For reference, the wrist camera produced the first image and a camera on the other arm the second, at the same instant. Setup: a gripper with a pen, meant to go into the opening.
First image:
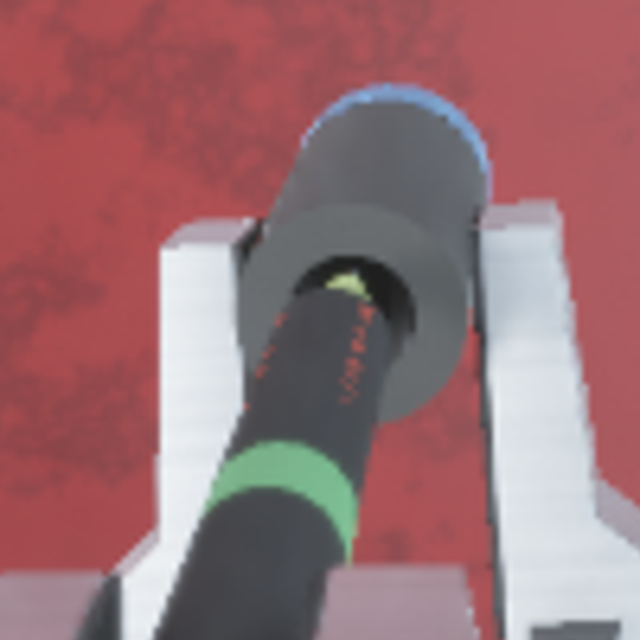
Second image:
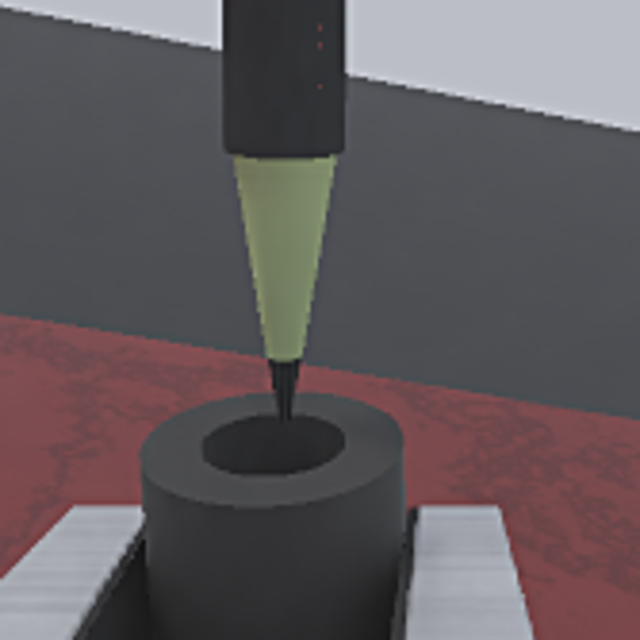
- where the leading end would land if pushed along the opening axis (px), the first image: (352, 274)
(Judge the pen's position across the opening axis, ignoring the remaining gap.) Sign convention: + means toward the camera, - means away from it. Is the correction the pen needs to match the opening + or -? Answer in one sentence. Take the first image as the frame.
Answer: The correction is -.
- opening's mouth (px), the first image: (351, 316)
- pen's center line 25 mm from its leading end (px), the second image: (284, 51)
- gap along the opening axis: 0.2 mm
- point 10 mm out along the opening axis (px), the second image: (267, 299)
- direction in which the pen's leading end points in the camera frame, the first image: [-0.02, -0.16, 0.99]
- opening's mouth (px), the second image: (273, 443)
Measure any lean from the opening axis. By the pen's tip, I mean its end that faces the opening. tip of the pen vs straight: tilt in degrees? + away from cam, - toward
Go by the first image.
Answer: +4°
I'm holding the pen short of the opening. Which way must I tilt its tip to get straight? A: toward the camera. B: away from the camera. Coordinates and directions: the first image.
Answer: A
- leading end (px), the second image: (284, 420)
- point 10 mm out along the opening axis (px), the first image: (337, 362)
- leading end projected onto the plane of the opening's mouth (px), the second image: (284, 422)
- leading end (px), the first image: (351, 274)
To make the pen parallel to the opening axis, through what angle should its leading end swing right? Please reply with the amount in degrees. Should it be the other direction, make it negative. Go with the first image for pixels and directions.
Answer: 0
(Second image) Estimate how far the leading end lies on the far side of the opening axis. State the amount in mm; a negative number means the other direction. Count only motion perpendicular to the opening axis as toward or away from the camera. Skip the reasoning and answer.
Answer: 3.2
